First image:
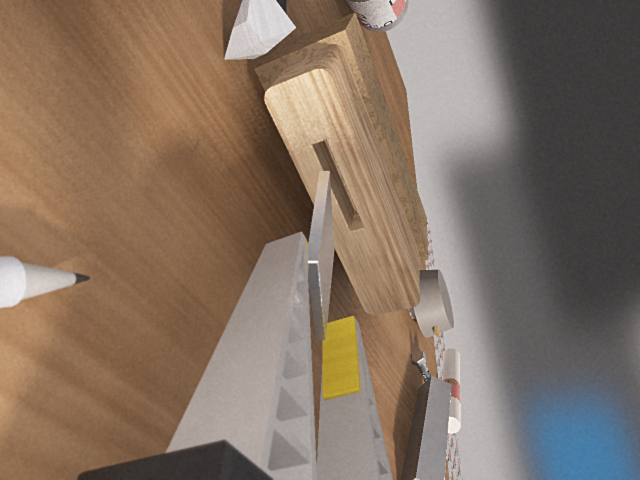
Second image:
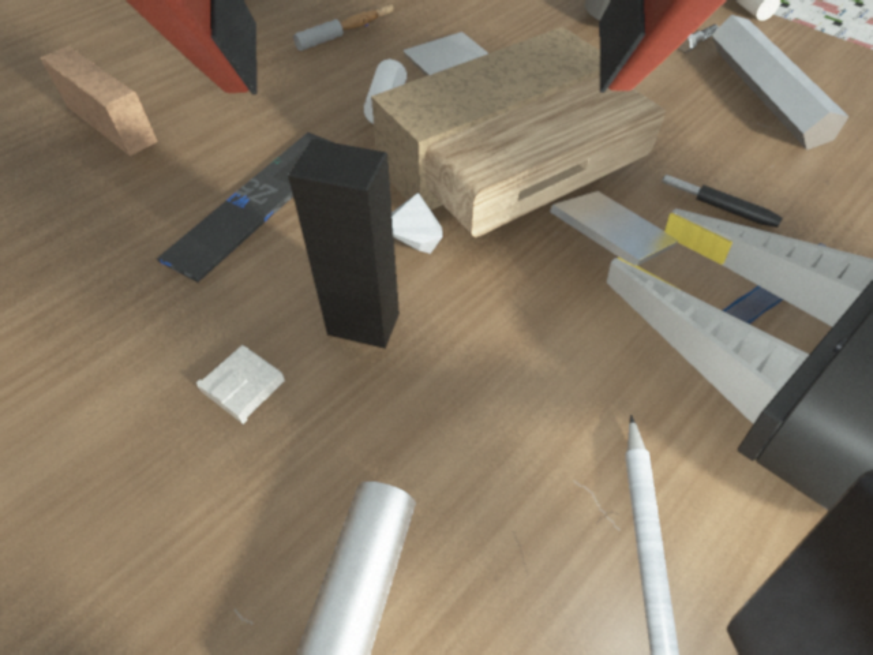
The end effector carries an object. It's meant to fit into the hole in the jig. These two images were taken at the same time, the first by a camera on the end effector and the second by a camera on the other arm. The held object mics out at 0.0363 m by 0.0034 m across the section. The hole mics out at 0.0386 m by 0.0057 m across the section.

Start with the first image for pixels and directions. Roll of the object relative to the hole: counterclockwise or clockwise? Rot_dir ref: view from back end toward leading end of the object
Clockwise
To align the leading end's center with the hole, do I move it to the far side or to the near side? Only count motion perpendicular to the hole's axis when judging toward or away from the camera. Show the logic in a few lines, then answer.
The first image: leading end at (327, 212), hole at (338, 188)
The second image: leading end at (574, 200), hole at (554, 180)
Let g be the gap along the axis, d the offset away from the first image's camera, and s the offset to the right in the first image
s ≈ -1.7 mm
In the first image it looks 9.3 mm out along the axis: 0.49 g + 0.87 d + 0.01 s = 9.3
In the second image it looks 12.3 mm out along the axis: 0.85 g + 0.51 d - 0.1 s = 12.3
Solving: g = 11.8 mm, d = 4.0 mm
Final answer: Near side
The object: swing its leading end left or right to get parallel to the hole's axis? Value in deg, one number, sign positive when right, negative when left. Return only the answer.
6
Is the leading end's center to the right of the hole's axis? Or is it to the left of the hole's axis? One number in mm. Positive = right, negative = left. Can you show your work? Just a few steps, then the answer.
Leading end at (327, 212), hole at (338, 188)
Gap along the axis ≈ 11.8 mm
Pushed straight in, it lands at (332, 196)
Its miss has a component of 4.4 px left
Scale that way ≈ 2.66 px/mm
Offset = 4.4 / 2.66 = 1.7 mm
Final answer: -1.7
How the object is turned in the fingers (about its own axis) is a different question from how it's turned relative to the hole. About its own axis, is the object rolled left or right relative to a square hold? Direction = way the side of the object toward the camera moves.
Right
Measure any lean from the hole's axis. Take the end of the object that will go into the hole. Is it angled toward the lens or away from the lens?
Toward the lens
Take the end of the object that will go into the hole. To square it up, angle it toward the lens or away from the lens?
Away from the lens
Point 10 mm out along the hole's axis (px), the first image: (335, 201)
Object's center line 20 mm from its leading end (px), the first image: (322, 251)
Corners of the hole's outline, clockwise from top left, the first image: (311, 145), (326, 140), (363, 228), (350, 231)
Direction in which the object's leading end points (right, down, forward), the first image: [0.09, -0.68, 0.72]
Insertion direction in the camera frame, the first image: [0.16, -0.56, 0.81]
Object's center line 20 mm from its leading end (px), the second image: (612, 224)
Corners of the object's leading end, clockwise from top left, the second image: (552, 204), (597, 191), (594, 197), (549, 211)
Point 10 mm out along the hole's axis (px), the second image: (569, 193)
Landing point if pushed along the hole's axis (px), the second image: (556, 185)
